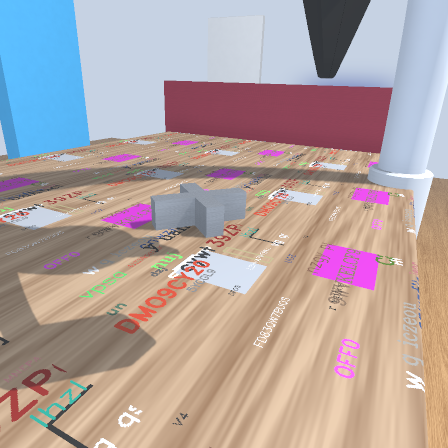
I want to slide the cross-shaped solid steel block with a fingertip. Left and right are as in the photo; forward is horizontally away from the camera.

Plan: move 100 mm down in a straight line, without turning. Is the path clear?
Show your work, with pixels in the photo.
Path of the gripper's tip: (325, 78) to (307, 214)
Height above the table: 139 mm to 39 mm
Nothing is in the way.
Answer: Yes
